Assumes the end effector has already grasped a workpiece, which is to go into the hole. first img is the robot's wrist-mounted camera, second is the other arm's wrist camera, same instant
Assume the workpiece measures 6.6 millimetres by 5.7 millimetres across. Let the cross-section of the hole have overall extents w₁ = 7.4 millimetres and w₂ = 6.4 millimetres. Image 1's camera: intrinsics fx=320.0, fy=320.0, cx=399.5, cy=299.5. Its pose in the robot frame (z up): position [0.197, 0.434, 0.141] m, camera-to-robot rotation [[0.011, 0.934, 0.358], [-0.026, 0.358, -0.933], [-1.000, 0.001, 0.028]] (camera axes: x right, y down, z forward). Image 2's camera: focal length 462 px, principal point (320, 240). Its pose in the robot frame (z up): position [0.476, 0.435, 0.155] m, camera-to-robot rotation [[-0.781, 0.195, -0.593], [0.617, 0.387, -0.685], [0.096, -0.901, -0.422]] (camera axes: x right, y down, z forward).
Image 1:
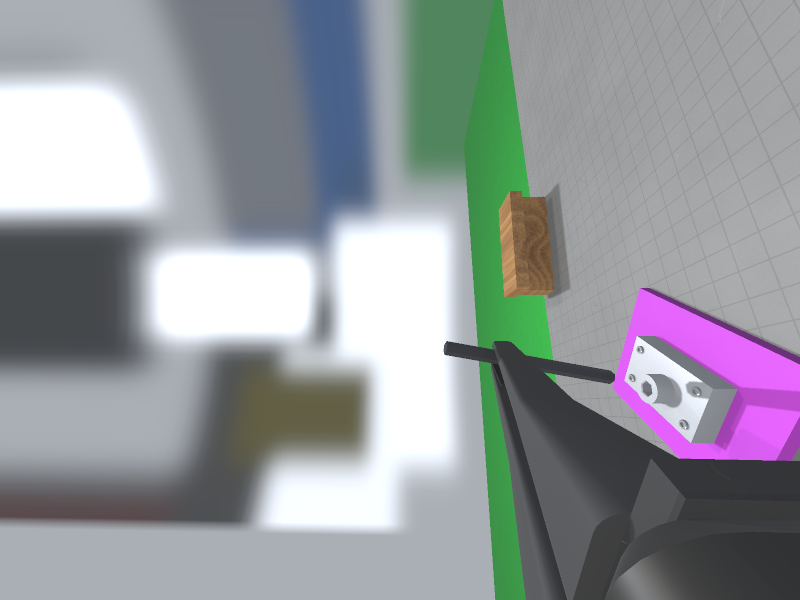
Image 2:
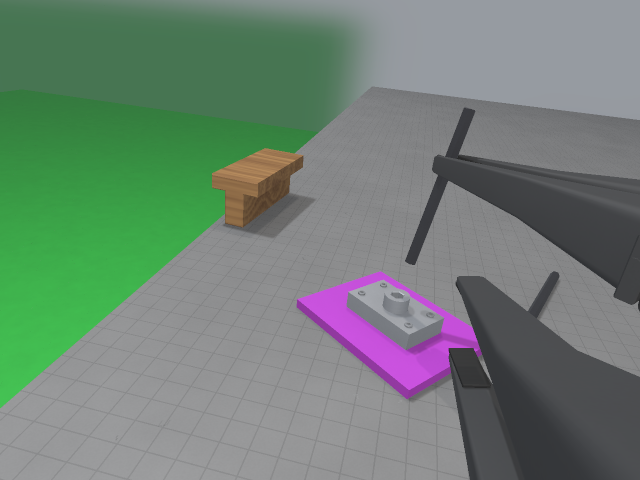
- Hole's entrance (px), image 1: (646, 388)
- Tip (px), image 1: (611, 377)
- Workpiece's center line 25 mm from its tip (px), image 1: (563, 368)
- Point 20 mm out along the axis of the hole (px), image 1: (605, 388)
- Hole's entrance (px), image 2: (397, 294)
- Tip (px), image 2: (410, 262)
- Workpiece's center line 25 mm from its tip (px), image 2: (426, 220)
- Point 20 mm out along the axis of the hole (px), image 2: (403, 263)
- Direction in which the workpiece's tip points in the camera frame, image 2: [-0.29, 0.91, 0.31]
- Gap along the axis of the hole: 1.83 cm
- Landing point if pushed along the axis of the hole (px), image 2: (404, 291)
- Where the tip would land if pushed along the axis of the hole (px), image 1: (648, 377)
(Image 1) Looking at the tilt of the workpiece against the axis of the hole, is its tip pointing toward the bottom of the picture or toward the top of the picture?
Down
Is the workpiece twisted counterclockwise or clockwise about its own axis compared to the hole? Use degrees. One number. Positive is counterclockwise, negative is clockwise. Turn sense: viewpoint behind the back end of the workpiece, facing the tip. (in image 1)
0
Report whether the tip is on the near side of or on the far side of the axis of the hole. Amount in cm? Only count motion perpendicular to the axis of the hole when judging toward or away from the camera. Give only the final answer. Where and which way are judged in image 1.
Near side, 0.31 cm
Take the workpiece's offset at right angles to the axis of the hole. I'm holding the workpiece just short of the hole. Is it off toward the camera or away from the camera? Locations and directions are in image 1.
It's off toward the camera.
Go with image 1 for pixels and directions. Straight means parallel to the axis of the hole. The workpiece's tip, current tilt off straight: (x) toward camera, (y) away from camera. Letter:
y
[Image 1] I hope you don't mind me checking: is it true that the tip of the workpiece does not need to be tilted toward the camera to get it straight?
No
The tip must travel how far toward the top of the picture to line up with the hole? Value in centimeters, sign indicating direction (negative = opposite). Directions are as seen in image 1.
-0.53
